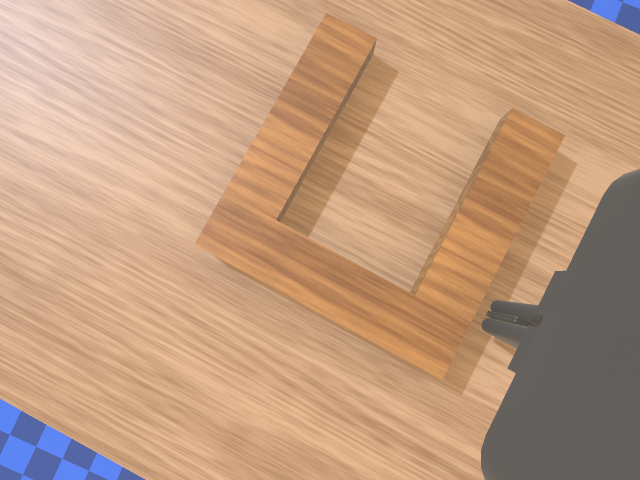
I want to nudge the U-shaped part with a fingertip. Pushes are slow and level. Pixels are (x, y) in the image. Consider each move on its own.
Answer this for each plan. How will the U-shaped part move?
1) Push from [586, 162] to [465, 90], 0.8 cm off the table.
It slides, and turns counterclockwise by about 25° (seen from above).
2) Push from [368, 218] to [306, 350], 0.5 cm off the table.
It slides along with almost no turn.
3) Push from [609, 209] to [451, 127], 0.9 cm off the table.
It slides, and turns counterclockwise by about 25° (seen from above).
